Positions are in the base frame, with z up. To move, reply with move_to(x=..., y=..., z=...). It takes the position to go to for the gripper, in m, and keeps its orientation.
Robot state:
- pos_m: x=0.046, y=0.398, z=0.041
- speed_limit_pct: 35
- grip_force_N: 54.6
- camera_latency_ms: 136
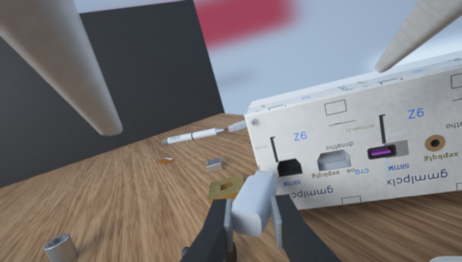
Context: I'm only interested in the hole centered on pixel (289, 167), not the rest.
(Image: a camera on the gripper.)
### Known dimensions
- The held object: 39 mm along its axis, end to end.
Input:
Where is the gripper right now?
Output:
x=0.046, y=0.398, z=0.041
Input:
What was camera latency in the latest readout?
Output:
136 ms
